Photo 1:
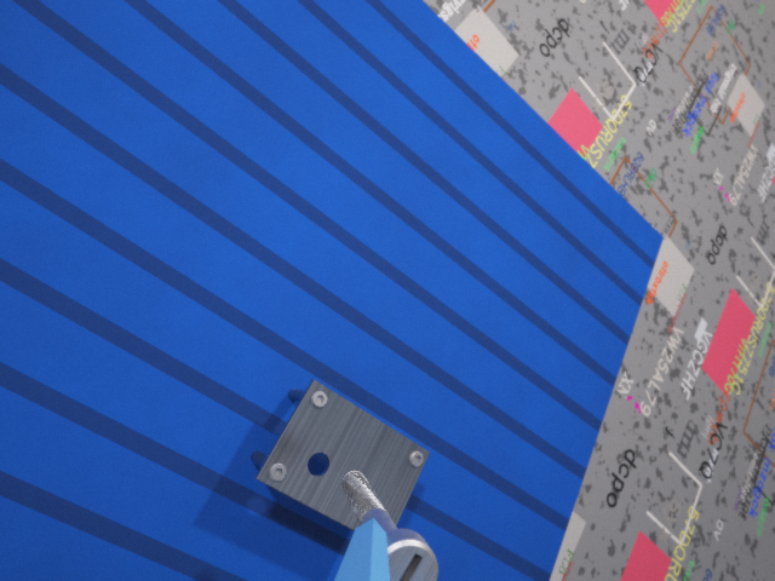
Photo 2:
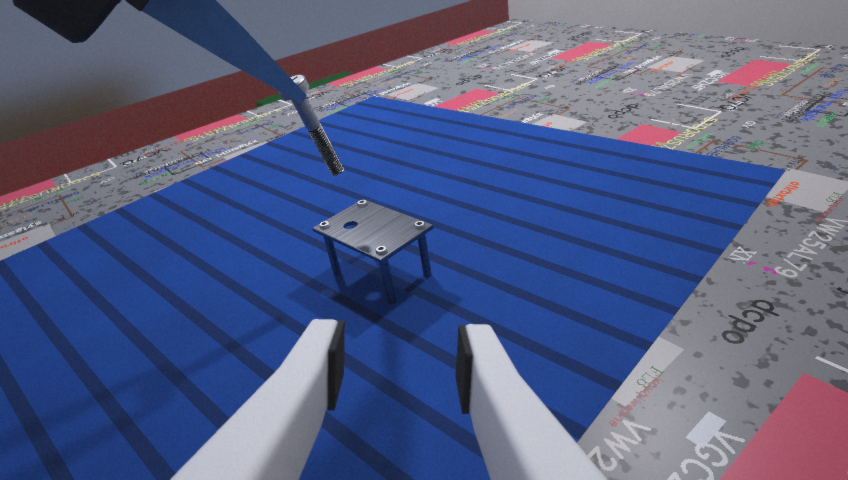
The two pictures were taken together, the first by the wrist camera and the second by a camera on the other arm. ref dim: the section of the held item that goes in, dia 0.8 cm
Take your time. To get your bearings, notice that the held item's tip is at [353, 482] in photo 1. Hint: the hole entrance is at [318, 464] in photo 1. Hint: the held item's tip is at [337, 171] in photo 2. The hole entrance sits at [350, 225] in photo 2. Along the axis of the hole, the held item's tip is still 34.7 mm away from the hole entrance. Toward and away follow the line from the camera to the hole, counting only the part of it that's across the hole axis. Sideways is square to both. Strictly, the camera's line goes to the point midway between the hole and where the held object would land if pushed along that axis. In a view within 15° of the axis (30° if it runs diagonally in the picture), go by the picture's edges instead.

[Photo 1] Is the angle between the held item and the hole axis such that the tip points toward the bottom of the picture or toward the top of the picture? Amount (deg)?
12.4° up
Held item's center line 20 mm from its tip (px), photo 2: [321, 141]

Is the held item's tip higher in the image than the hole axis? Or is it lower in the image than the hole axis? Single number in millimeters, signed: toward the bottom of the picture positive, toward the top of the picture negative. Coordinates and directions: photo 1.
-0.1
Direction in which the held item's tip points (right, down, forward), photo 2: [0.34, 0.74, 0.58]
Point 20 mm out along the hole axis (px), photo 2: [343, 195]

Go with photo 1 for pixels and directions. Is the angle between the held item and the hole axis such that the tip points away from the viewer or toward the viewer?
Away

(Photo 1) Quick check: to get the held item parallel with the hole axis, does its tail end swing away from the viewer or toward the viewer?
Away
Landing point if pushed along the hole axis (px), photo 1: [318, 463]
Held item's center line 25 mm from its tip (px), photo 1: [372, 515]

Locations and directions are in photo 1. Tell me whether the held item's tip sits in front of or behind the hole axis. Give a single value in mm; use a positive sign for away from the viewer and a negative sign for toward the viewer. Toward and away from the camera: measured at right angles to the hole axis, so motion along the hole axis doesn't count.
-0.4
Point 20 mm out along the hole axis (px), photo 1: [337, 474]
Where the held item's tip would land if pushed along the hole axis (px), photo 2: [350, 224]
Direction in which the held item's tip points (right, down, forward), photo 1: [-0.27, 0.00, 0.96]

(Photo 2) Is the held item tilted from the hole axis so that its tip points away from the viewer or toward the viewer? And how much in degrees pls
2.8° away
